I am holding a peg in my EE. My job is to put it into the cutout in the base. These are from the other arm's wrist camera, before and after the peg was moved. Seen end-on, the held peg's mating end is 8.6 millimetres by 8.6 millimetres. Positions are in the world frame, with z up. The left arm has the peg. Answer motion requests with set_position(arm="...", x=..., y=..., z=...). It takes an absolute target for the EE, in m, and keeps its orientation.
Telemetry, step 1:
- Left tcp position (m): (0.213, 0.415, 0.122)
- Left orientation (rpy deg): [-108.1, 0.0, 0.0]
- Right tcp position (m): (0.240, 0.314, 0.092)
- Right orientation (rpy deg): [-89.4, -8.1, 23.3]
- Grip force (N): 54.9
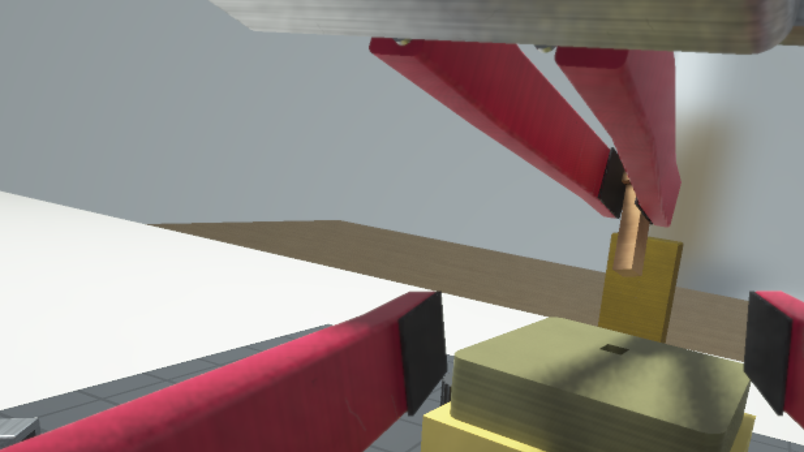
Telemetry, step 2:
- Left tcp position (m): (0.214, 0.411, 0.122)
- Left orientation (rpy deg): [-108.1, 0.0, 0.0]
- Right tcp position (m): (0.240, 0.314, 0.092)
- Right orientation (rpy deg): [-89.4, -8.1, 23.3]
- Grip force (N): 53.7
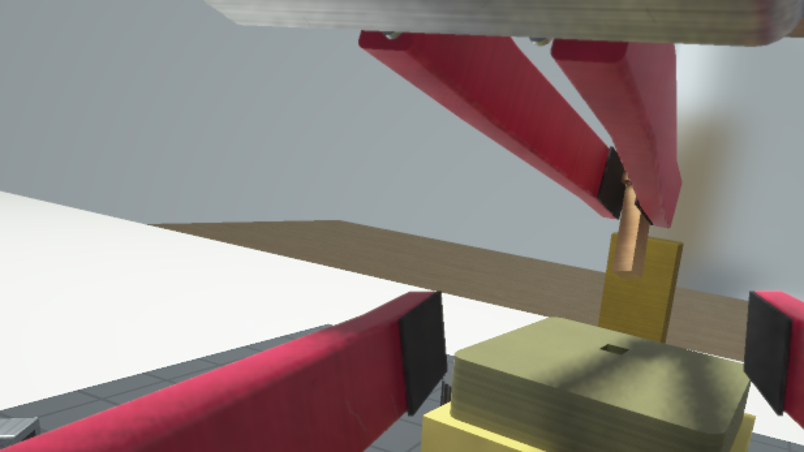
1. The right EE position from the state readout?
(0.240, 0.314, 0.092)
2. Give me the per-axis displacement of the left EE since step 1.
(0.001, -0.004, 0.000)
